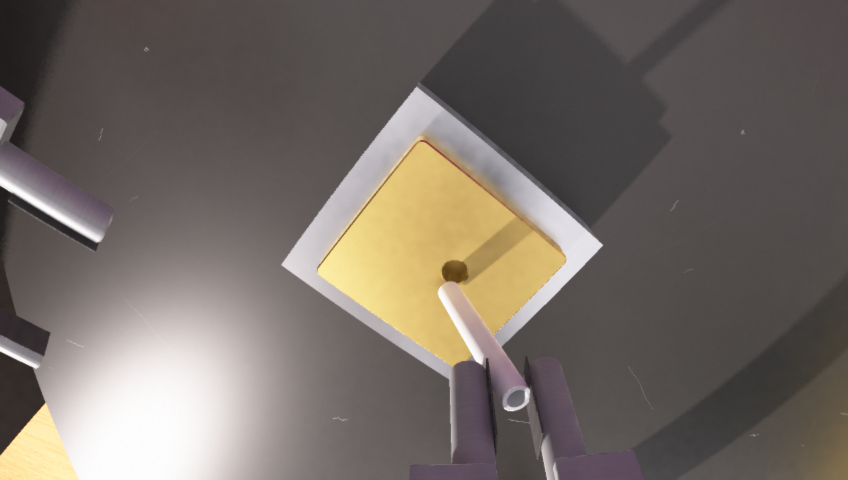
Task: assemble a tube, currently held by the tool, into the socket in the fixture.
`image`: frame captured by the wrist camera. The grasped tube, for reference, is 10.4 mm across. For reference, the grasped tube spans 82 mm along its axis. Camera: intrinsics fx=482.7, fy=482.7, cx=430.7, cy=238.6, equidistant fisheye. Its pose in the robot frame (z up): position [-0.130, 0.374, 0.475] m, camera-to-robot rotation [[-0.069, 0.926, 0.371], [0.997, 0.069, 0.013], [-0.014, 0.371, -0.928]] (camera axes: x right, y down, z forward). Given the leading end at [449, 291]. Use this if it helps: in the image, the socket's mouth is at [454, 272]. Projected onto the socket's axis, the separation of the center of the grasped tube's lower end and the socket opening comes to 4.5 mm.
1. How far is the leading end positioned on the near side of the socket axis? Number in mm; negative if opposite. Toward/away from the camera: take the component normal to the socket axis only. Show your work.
Leading end at [449, 291], socket at [454, 272]
Gap along the axis ≈ 4.5 mm
Pushed straight in, it lands at [449, 287]
Its miss has a component of 14.0 px to the far side
Scale that way ≈ 1.91 px/mm
Offset = 14.0 / 1.91 = 7.3 mm
Answer: -7.3
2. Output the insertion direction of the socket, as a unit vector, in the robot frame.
[0.00, 0.00, -1.00]
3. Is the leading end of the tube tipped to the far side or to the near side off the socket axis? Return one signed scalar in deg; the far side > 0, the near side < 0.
+1
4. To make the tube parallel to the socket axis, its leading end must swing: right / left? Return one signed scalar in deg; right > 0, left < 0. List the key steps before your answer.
Leading end at [449, 291]
50 mm back along its center line: [485, 348]
If it were straight, that would be at [452, 354]
The difference has a component of 33.4 px right
At about 2.68 px/mm, that's 33.4 / 2.68 = 12.5 mm
Its tail end leans asin(12.5 / 50) = 14° that way, so its leading end points left
Answer: +14
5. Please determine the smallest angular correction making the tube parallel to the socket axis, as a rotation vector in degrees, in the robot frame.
[14, 3, 0]
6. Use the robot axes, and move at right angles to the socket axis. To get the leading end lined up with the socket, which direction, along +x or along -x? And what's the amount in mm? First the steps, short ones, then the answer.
Move right ≈ 3.0 mm, along [-0.14, 0.99, 0.00]
Move to the far side ≈ -7.3 mm, along [0.99, 0.14, 0.00]
x: 3.0 × -0.14 + -7.3 × 0.99 = -7.6 mm
Answer: -x, 7.6 mm
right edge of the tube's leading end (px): [460, 289]
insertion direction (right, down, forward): [0.01, -0.37, 0.93]
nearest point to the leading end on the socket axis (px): [455, 277]
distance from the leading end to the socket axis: 7.9 mm
